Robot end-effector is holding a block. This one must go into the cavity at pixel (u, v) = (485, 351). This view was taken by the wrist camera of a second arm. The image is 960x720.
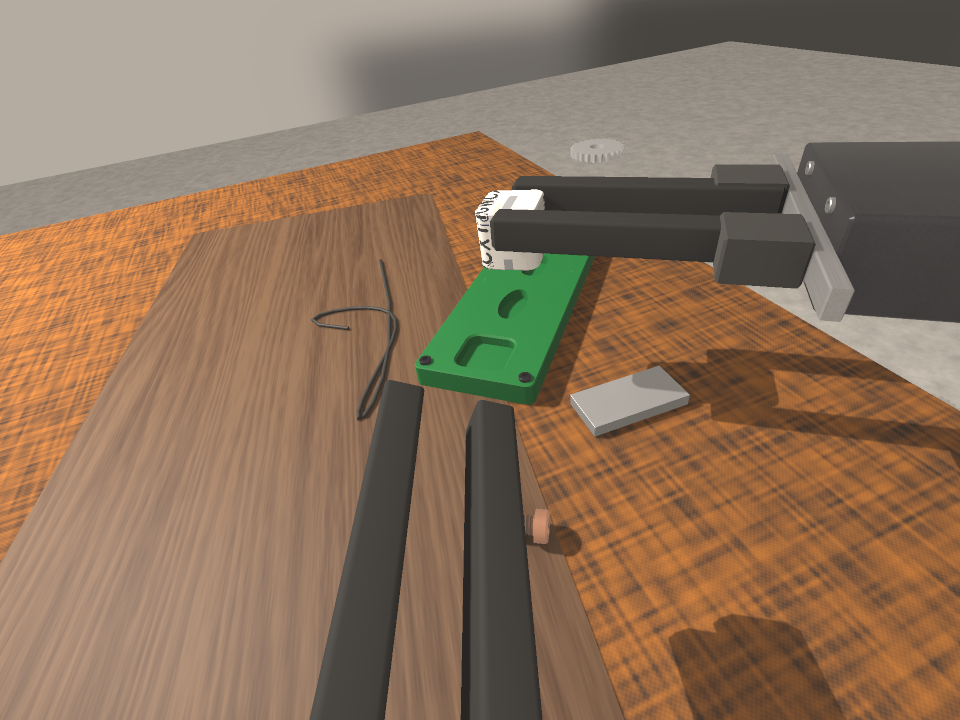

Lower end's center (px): (515, 256)
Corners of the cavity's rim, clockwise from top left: (471, 333), (517, 339), (501, 371), (452, 363)
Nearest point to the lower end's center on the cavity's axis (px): (473, 251)
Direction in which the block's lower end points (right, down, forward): [0.13, 0.78, 0.61]
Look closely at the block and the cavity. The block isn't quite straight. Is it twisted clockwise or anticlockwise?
anticlockwise
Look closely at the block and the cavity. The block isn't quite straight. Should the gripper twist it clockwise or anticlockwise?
clockwise
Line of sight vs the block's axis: 63°
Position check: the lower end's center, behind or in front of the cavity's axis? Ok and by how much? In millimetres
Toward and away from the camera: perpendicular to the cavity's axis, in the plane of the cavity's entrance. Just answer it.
In front, 8.6 mm
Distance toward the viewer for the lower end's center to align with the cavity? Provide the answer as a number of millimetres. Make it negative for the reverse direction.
-8.6
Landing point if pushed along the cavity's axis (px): (521, 358)
